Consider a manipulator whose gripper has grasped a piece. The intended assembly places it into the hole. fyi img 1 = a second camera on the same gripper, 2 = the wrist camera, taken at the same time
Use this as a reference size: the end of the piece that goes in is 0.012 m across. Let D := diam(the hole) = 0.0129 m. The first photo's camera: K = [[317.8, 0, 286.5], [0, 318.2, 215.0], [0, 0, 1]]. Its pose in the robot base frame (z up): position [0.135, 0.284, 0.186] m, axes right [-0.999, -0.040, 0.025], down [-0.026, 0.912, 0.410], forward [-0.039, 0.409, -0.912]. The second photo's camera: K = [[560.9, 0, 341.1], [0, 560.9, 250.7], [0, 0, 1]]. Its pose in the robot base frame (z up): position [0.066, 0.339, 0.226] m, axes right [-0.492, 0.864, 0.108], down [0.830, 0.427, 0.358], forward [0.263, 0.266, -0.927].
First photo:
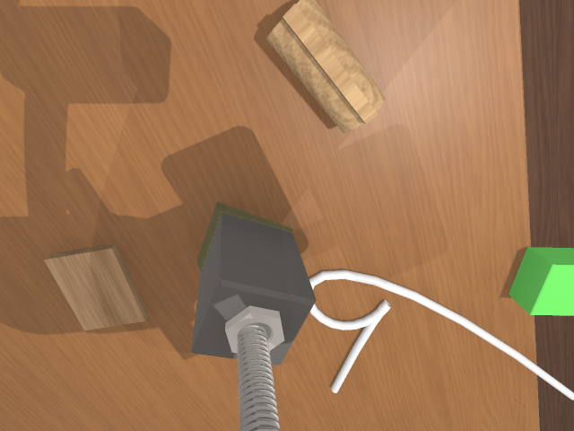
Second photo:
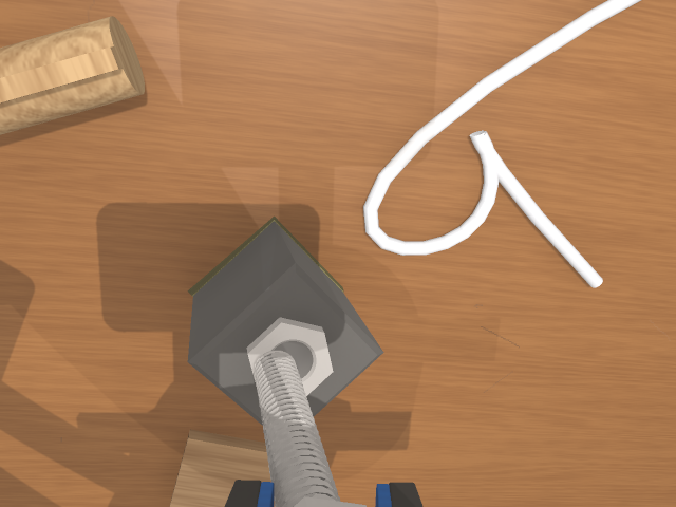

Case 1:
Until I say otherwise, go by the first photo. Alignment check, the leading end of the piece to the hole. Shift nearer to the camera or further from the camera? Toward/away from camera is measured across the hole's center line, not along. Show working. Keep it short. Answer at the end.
The first photo: tip at (252, 335), hole at (255, 335)
The second photo: tip at (275, 368), hole at (291, 363)
Let g be the gap along the axis, d the offset away from the first photo's camera, and s the offset to the right in the first photo
s ≈ -1.5 mm
In the first photo it looks -0.5 mm out along the axis: 0.74 g + 0.67 d = -0.5
In the second photo it looks -4.7 mm across the axis (right is positive): 0.78 d + 0.63 s = -4.7
Solving: g = 3.7 mm, d = -4.8 mm
=> Further
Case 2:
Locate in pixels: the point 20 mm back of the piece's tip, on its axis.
(255, 381)
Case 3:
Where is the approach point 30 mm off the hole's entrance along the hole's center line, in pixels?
(263, 408)
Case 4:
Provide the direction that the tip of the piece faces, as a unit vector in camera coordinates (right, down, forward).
[-0.16, -0.46, 0.88]
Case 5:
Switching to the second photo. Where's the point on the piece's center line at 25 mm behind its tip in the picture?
(286, 417)
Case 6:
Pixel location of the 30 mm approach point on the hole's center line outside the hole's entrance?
(308, 420)
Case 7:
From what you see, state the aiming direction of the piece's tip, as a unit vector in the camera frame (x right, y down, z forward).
[-0.22, -0.26, 0.94]
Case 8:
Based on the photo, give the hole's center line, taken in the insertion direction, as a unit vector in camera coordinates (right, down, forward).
[-0.22, -0.26, 0.94]
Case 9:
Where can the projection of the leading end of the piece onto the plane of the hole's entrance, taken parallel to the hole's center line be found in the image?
(273, 362)
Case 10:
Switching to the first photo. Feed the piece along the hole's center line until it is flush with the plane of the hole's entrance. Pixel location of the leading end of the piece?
(251, 327)
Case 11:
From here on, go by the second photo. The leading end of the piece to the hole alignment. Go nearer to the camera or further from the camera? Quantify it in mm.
1.7 mm further
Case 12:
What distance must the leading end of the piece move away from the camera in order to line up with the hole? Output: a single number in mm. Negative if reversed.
+1.7
